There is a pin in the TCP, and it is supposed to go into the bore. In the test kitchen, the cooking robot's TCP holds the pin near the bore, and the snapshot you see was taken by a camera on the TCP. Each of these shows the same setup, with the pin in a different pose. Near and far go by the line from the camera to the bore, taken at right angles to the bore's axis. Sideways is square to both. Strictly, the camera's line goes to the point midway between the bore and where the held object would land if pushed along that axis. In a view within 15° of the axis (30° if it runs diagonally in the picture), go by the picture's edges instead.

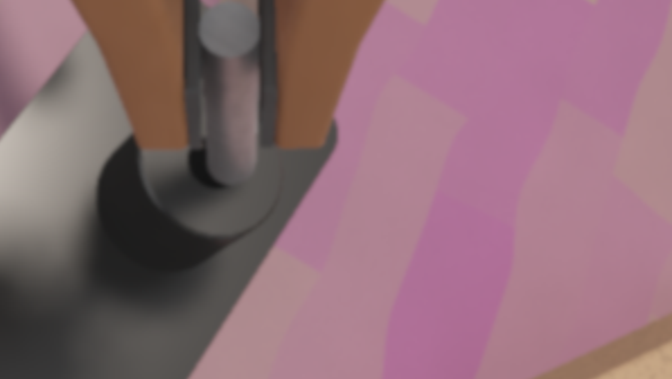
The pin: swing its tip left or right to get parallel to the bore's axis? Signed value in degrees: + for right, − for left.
-24

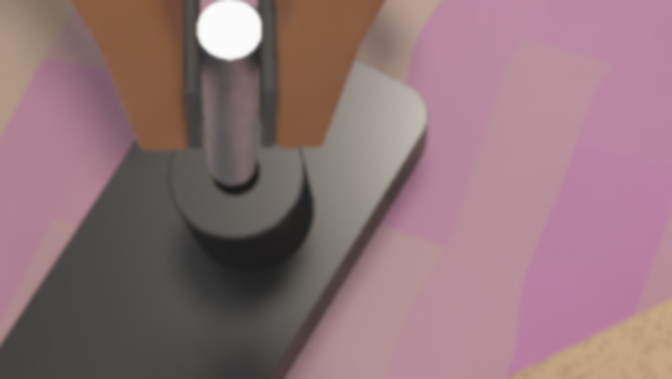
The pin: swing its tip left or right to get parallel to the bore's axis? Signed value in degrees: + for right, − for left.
7

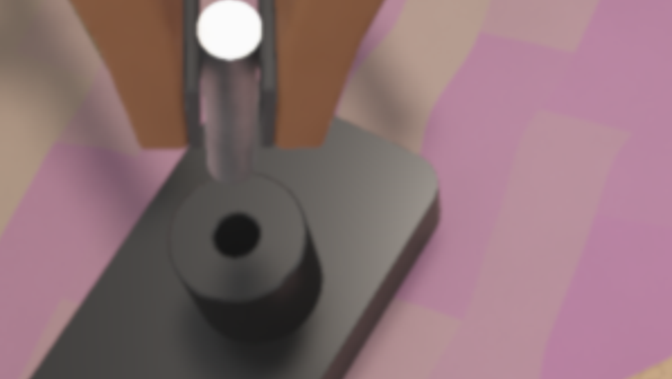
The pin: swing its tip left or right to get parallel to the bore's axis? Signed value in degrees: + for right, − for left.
7
